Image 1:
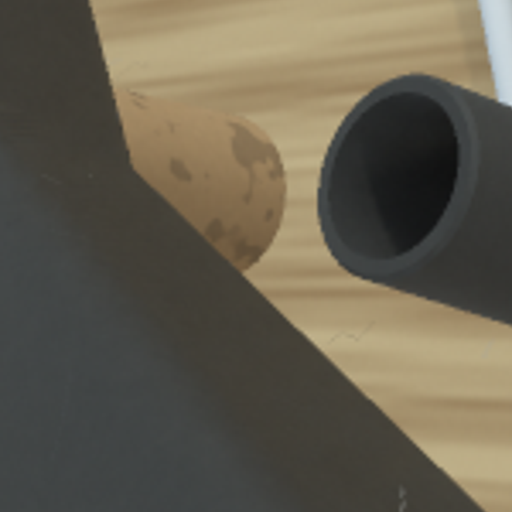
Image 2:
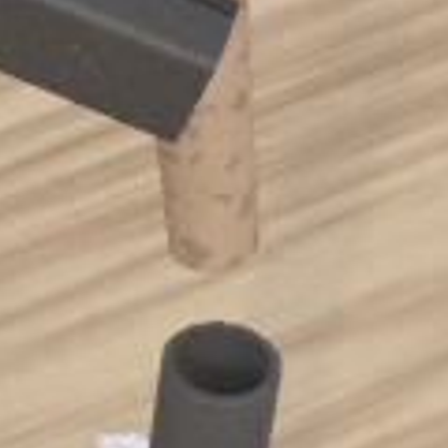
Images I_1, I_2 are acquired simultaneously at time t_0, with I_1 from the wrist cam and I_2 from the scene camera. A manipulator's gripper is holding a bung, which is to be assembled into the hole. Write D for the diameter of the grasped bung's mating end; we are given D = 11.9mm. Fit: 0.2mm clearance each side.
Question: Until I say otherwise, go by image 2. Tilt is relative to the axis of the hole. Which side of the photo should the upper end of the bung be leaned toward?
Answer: The right.

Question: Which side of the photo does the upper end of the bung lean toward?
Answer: The left.

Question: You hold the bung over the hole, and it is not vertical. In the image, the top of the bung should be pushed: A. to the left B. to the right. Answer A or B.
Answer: B

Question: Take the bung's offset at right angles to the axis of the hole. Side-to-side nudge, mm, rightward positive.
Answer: 3 mm

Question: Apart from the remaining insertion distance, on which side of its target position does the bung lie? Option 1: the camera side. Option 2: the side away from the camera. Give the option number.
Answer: 2
